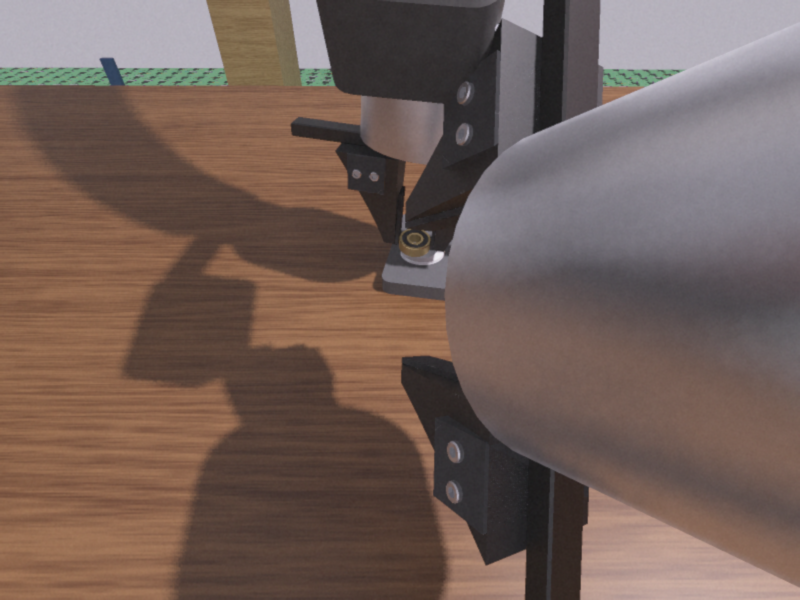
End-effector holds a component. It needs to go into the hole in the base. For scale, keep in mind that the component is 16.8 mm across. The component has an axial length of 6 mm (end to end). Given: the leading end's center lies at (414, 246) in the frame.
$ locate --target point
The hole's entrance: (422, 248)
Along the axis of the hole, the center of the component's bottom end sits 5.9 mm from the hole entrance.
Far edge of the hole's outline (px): (422, 239)
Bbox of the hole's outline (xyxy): [406, 239, 437, 257]
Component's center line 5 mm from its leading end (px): (415, 239)
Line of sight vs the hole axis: 54.3°
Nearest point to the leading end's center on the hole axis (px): (422, 239)
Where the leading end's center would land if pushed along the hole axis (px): (414, 254)

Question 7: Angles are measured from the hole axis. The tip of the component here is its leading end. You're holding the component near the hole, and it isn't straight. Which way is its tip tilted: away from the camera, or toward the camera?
away

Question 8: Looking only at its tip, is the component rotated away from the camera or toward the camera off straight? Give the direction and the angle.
Away from the camera, 8.3°

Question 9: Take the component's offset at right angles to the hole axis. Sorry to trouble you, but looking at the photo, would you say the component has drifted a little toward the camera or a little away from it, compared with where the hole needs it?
toward

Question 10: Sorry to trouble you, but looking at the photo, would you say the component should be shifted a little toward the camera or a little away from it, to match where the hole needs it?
away
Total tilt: 8.9°
